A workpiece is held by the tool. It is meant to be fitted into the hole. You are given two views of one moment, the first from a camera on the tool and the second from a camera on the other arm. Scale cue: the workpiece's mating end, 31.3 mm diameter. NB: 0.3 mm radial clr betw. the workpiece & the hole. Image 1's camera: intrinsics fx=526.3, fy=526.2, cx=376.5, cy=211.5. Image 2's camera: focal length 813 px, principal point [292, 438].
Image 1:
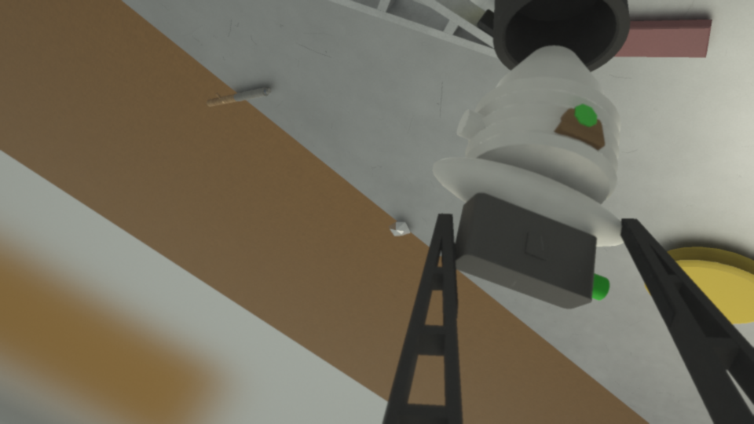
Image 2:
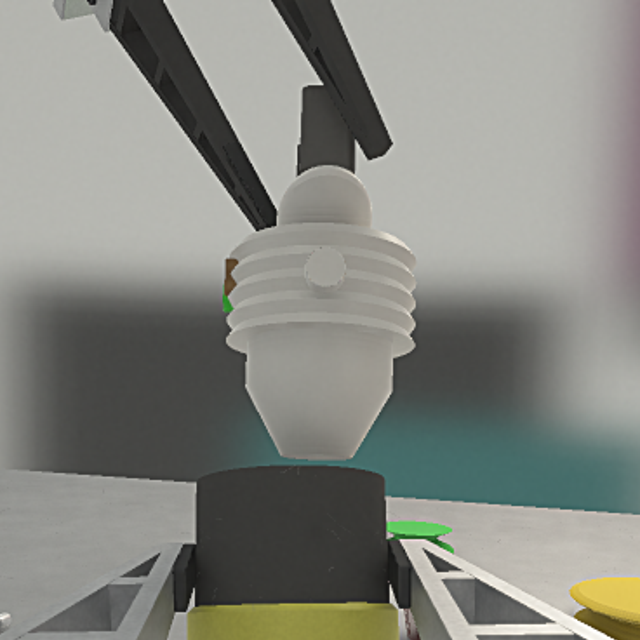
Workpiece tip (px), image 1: [552, 64]
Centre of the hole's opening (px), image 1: [558, 36]
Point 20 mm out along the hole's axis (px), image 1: [560, 87]
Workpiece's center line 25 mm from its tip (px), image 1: [543, 128]
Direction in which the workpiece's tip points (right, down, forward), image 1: [0.26, -0.86, 0.43]
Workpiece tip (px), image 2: [316, 457]
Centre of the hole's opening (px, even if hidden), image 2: [290, 482]
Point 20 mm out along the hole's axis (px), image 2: [289, 390]
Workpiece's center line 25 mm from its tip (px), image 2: [320, 341]
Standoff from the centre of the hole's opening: 6 mm
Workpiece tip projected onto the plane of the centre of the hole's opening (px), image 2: [317, 483]
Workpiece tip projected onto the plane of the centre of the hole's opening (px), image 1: [552, 50]
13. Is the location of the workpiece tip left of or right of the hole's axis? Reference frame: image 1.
Left
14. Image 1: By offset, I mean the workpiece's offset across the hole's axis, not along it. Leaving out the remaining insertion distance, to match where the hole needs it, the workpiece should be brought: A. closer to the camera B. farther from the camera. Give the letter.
A
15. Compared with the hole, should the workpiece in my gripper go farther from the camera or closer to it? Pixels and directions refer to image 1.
It should go closer to the camera.
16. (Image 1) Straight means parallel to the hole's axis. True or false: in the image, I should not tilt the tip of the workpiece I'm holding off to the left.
False
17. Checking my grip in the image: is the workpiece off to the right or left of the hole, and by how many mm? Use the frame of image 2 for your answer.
Right, 6 mm
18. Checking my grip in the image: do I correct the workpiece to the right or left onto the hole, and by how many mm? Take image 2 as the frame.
Left, 6 mm
